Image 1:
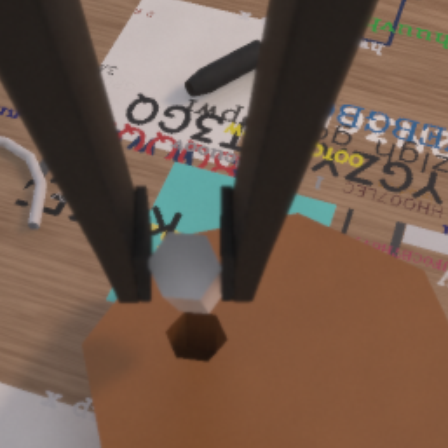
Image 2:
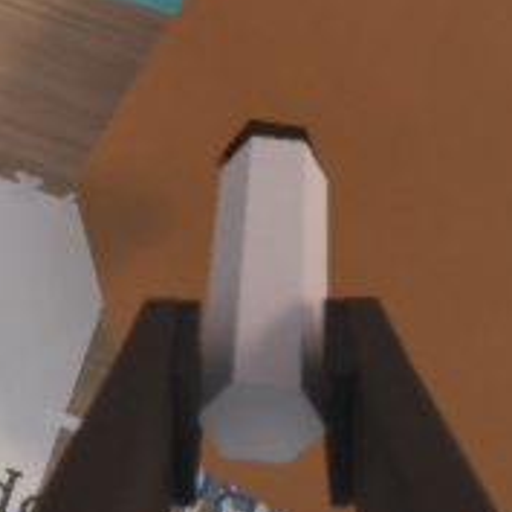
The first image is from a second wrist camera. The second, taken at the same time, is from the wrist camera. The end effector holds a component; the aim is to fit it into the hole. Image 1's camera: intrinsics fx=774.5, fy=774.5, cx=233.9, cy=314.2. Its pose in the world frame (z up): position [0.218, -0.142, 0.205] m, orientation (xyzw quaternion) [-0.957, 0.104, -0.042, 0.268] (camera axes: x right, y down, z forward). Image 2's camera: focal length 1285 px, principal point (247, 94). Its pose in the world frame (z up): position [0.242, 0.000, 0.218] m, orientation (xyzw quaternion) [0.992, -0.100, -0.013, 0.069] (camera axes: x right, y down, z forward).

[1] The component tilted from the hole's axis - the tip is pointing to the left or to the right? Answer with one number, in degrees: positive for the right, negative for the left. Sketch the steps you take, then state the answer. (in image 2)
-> Tip at (273, 175)
30 mm back along its center line: (265, 334)
If it were straight, that would be at (276, 227)
The difference has a component of 10.0 px to the left
At about 8.44 px/mm, that's 10.0 / 8.44 = 1.2 mm
Its back end leans asin(1.2 / 30) = 2° that way, so its tip points to the right
=> 2
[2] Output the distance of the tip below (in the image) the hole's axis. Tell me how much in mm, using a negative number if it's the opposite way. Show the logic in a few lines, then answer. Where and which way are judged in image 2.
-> Tip at (273, 175), hole at (270, 170)
Gap along the axis ≈ 19.1 mm
Pushed straight in, it lands at (272, 150)
Its miss has a component of 19.9 px toward the top of the picture
Scale that way ≈ 6.4 px/mm
Offset = 19.9 / 6.4 = 3.1 mm
=> -3.1
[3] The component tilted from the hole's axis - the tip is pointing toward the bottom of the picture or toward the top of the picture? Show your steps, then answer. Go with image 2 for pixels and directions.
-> Tip at (273, 175)
30 mm back along its center line: (265, 334)
If it were straight, that would be at (276, 227)
The difference has a component of 115.6 px toward the bottom of the picture
At about 8.23 px/mm, that's 115.6 / 8.23 = 14.0 mm
Its back end leans asin(14.0 / 30) = 28° that way, so its tip points toward the top of the picture
=> Up
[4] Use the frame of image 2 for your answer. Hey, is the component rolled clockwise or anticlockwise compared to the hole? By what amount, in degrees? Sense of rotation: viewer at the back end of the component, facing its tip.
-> Anticlockwise, 3°
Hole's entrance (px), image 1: (196, 335)
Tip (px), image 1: (196, 287)
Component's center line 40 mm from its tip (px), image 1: (185, 267)
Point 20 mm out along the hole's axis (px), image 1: (195, 295)
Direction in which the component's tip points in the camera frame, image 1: [0.01, 0.06, 1.00]
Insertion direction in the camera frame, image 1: [-0.02, 0.52, 0.85]
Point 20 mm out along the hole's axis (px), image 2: (271, 198)
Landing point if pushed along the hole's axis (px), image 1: (197, 325)
